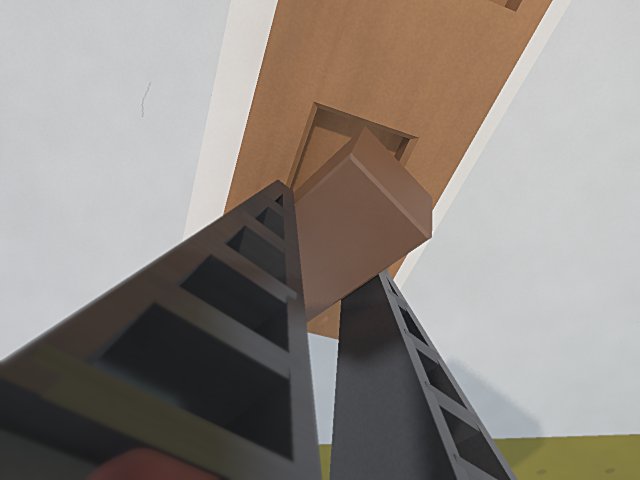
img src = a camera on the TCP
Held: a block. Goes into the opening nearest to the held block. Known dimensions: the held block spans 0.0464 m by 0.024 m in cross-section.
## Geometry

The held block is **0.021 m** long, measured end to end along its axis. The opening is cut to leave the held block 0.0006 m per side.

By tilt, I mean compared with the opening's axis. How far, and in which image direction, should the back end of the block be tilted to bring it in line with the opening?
13° to the right

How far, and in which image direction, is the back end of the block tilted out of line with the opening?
13° to the left

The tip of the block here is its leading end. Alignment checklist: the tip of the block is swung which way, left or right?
right

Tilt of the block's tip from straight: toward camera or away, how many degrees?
Away, 5°

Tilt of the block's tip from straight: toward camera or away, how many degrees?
Away, 5°

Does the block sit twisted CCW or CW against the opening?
It sits twisted 24° CW.

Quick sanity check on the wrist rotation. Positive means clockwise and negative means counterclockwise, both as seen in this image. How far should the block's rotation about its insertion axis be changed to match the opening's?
-24°
